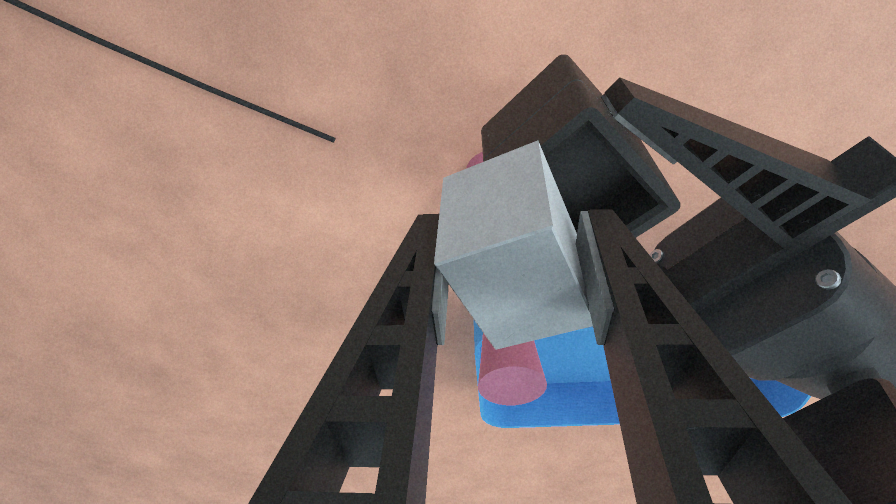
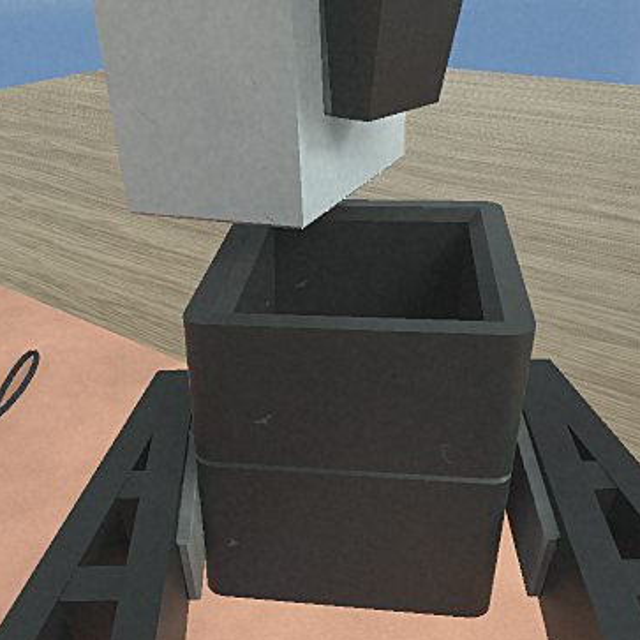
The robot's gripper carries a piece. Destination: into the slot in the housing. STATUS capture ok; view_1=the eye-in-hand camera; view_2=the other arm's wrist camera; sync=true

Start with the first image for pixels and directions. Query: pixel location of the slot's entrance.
(583, 201)
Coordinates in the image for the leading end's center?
(512, 206)
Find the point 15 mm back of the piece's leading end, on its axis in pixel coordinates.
(517, 262)
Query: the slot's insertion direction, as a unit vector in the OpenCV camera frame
[0.02, -0.65, 0.76]
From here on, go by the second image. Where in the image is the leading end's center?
(273, 184)
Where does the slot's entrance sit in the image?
(363, 253)
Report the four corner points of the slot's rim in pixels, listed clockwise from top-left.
(273, 208), (468, 210), (487, 314), (228, 306)
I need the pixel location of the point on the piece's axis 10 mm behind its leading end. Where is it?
(265, 70)
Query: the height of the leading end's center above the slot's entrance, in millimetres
2.7
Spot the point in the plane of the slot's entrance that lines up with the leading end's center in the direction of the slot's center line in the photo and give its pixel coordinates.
(274, 213)
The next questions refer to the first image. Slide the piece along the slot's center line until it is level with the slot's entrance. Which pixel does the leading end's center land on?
(511, 198)
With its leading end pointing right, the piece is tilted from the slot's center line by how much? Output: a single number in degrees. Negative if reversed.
2.6
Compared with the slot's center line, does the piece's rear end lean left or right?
left
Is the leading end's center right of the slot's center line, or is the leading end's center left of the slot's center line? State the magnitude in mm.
12.7 mm left
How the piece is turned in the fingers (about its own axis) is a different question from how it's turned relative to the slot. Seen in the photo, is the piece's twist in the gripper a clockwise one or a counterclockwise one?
It's a counterclockwise twist.
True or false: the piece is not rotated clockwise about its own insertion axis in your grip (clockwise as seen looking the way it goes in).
True
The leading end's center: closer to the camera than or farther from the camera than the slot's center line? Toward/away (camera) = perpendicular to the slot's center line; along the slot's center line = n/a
closer
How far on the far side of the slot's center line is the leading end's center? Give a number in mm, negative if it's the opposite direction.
-5.0
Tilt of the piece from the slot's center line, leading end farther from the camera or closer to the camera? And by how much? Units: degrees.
1.4° closer
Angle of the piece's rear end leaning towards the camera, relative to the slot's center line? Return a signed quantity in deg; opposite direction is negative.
-1.4
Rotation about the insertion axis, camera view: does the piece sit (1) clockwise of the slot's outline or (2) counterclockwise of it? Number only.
1
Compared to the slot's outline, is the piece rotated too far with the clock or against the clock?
with
